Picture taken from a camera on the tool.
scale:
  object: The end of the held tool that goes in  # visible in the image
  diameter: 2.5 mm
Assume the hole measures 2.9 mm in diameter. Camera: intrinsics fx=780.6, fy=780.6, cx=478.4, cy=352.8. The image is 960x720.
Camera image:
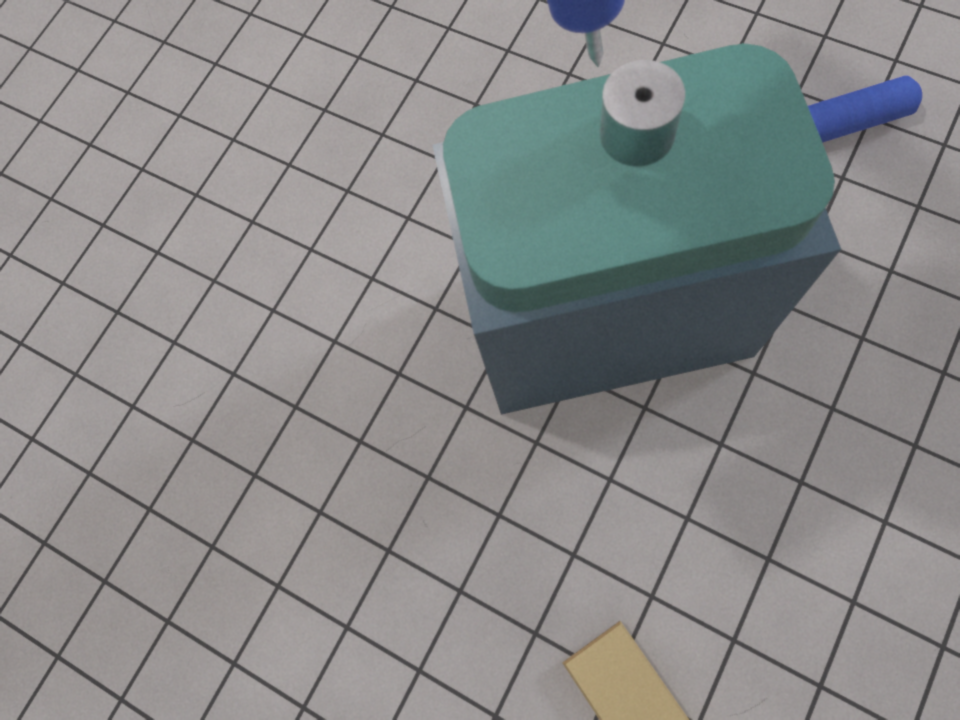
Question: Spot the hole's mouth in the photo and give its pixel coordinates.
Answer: [643, 94]

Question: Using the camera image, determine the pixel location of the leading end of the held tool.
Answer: [598, 66]

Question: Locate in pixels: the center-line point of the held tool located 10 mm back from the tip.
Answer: [591, 29]

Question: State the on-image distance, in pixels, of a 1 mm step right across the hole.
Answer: 6.1

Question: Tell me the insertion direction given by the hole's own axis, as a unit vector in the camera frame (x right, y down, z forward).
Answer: [0.10, 0.29, 0.95]

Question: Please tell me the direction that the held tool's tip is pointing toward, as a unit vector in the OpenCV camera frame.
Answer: [0.24, 0.22, 0.95]

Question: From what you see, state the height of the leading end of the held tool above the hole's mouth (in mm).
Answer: 3 mm

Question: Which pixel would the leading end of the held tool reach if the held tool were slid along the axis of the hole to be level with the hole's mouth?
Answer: [597, 76]

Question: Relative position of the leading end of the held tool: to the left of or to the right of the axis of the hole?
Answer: left

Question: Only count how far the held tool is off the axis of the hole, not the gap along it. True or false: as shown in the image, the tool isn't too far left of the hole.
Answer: False

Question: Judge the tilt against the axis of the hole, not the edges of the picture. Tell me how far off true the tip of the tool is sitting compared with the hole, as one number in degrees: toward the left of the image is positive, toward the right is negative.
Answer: -7.3°

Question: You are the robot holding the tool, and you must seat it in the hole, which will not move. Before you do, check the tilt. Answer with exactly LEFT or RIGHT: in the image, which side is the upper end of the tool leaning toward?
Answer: LEFT

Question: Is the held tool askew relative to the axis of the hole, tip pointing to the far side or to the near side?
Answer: far side

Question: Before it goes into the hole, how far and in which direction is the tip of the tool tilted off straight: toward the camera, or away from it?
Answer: 5.5° away from the camera

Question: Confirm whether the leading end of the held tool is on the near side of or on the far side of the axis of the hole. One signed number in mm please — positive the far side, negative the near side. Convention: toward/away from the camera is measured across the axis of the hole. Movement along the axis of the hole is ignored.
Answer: 3
